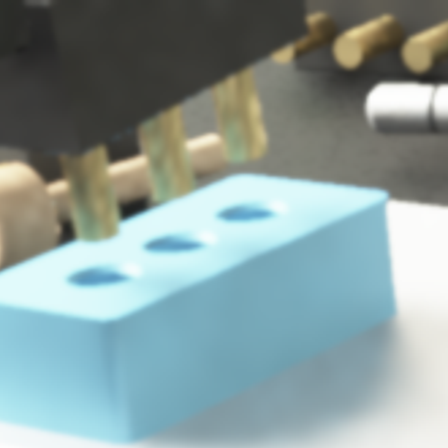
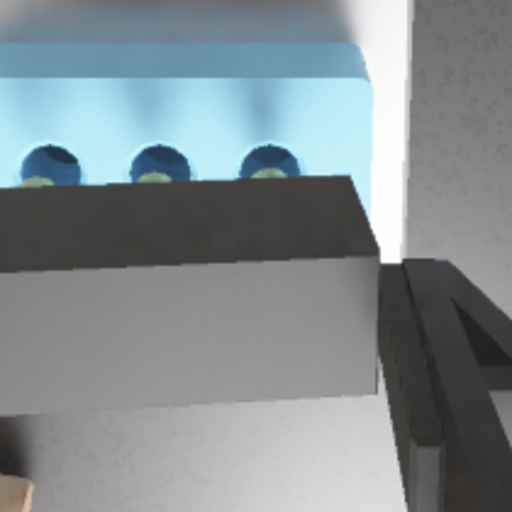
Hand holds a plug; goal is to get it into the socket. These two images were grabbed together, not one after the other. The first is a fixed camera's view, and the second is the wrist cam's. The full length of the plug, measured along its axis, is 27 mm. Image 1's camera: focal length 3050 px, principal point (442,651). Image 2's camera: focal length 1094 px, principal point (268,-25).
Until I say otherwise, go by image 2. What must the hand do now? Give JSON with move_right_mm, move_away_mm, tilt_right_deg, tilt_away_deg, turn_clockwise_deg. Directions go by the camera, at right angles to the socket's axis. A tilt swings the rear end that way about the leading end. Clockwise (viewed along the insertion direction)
{"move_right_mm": 0.1, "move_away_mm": 0.3, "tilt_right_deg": -5, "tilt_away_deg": 1, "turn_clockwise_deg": 0}
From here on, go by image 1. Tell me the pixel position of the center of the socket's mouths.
(179,242)
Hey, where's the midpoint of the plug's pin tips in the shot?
(175,194)
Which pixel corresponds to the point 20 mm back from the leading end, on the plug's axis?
(137,11)
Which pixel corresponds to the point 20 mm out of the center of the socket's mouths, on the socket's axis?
(155,57)
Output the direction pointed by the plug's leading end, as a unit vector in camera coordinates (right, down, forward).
[0.15, 0.87, 0.47]
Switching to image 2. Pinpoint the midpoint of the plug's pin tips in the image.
(154,193)
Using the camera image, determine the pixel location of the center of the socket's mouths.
(159,175)
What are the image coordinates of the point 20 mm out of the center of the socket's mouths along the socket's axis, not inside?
(138,263)
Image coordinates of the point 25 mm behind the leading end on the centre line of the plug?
(152,321)
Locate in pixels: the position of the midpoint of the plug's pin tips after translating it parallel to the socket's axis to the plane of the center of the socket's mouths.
(159,173)
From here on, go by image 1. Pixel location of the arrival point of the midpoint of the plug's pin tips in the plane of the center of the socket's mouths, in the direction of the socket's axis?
(181,242)
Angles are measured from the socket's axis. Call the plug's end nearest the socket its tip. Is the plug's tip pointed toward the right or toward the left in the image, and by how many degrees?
Toward the right, 4°
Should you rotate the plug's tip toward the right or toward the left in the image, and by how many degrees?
Toward the left, 4°
